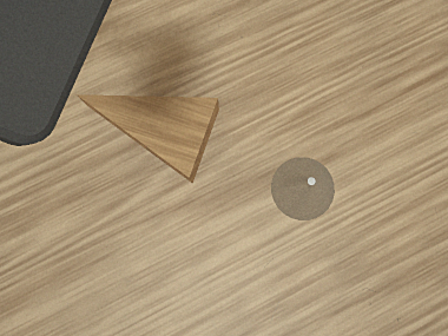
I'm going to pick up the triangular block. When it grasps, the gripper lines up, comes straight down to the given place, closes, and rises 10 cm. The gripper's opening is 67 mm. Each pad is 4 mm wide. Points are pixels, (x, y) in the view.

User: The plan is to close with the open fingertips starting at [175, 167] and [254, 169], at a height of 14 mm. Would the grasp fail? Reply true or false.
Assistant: true
